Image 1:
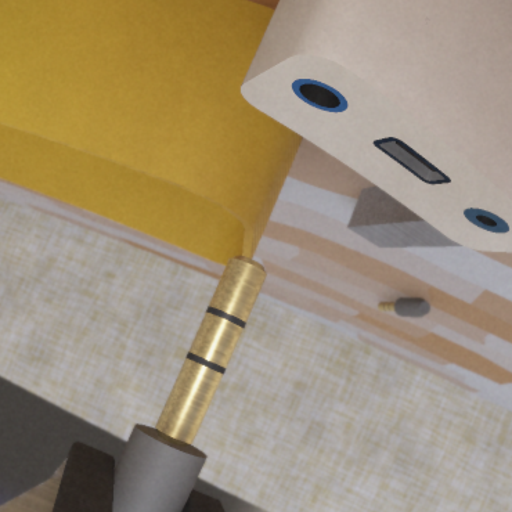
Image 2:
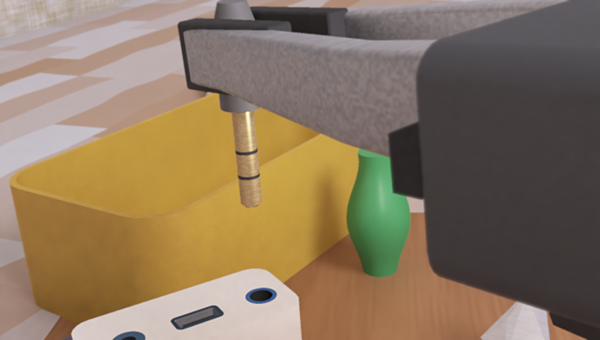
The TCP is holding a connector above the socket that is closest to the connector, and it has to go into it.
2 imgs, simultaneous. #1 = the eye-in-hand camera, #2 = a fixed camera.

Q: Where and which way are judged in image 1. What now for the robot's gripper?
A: It's lined up and straight, so push it straight in.
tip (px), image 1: (250, 261)
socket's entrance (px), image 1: (319, 95)
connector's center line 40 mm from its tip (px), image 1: (144, 498)
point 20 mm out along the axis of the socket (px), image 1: (276, 201)
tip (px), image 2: (251, 204)
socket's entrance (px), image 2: (261, 295)
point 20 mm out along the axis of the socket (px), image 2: (255, 236)
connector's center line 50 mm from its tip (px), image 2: (235, 35)
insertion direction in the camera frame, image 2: [0.07, 0.93, 0.36]
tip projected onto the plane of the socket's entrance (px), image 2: (260, 295)
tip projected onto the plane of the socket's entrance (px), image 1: (319, 96)
